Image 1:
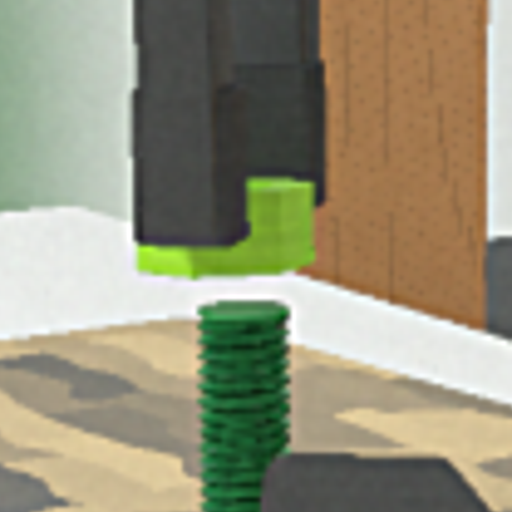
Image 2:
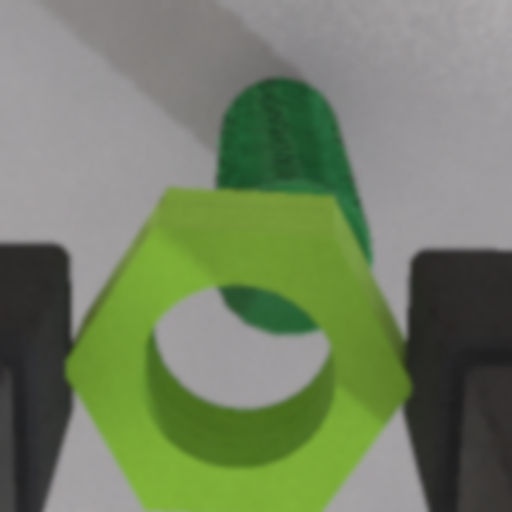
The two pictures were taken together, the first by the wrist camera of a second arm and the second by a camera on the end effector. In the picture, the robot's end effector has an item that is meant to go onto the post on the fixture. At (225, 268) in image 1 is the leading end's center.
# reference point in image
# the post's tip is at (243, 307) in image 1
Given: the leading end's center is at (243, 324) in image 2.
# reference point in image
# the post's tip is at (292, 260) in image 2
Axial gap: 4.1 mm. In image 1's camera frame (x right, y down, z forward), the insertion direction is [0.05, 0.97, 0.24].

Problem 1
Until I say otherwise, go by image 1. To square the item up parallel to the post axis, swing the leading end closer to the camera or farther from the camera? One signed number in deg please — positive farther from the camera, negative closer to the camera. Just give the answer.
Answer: 2
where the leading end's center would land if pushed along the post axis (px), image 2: (243, 306)
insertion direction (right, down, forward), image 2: [-0.01, -0.28, 0.96]
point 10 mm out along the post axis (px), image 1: (242, 226)
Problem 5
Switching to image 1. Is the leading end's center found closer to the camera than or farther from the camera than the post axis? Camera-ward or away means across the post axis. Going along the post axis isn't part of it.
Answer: farther
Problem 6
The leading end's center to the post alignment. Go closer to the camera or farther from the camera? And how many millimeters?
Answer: 4 mm closer
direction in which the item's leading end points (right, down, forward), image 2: [0.03, -0.30, 0.95]
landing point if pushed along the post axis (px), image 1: (225, 301)
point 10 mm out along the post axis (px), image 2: (296, 303)
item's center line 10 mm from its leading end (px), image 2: (237, 377)
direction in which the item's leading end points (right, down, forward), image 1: [0.05, 0.98, 0.20]
